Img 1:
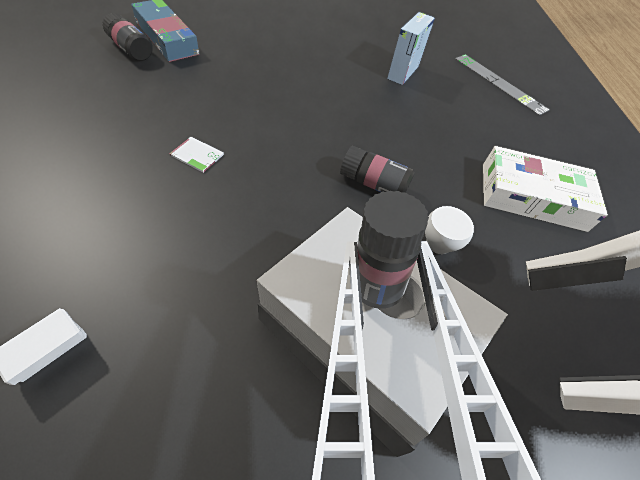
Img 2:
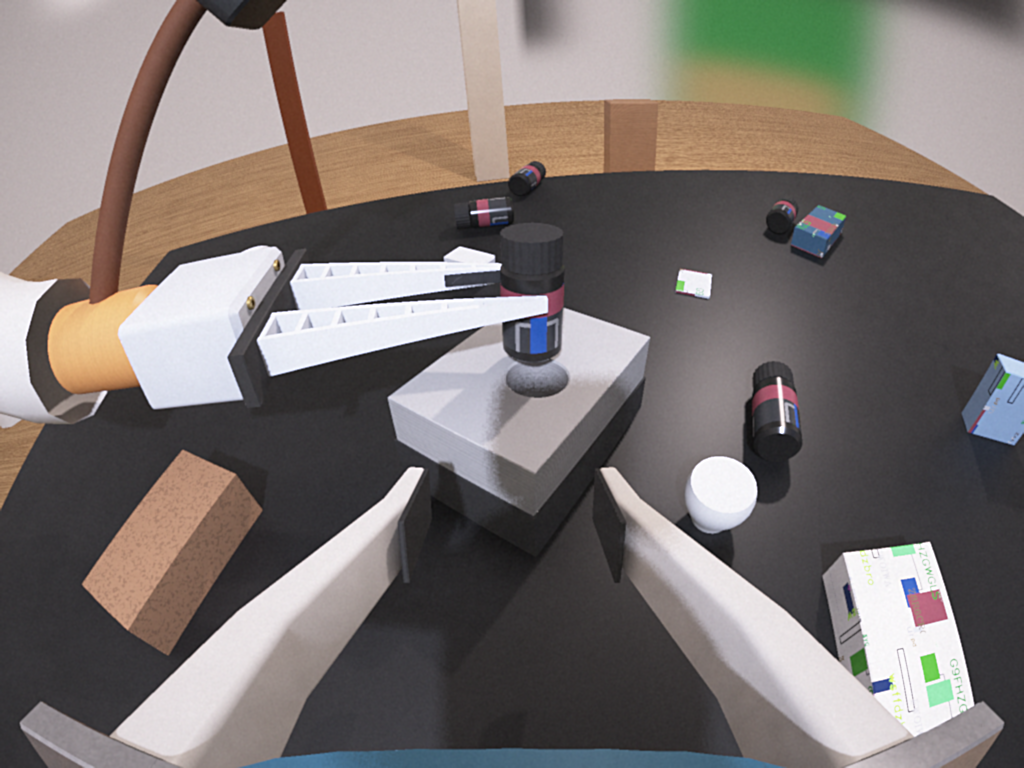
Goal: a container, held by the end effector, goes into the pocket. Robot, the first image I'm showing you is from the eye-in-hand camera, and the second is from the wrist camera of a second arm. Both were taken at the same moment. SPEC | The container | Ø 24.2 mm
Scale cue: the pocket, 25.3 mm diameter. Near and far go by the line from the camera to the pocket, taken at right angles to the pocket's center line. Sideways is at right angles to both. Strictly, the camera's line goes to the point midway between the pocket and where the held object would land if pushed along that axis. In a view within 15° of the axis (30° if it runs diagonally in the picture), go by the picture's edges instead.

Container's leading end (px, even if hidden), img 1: (377, 287)
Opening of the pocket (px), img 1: (397, 293)
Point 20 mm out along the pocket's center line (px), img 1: (407, 270)
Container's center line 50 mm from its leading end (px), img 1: (395, 213)
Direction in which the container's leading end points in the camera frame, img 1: [0.00, 0.63, 0.78]
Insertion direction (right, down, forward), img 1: [-0.04, 0.63, 0.78]
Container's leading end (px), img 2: (532, 349)
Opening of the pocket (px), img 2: (537, 376)
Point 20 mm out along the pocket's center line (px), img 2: (537, 334)
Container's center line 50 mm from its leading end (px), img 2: (531, 233)
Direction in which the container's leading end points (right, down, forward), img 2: [0.02, 0.80, 0.59]
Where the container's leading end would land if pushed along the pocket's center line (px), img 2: (532, 361)
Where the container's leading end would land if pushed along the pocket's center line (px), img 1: (375, 293)

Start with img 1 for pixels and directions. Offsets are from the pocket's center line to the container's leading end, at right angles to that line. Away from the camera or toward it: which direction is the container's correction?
Away from the camera.

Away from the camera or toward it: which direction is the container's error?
Toward the camera.

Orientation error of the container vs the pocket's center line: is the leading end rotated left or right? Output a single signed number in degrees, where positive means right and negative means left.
2

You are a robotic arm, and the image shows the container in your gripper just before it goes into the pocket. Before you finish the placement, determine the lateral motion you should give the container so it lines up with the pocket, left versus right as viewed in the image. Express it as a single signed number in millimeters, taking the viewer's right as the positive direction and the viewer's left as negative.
+9.6 mm

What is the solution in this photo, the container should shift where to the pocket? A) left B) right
B

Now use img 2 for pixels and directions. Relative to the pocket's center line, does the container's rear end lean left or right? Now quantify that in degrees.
0°
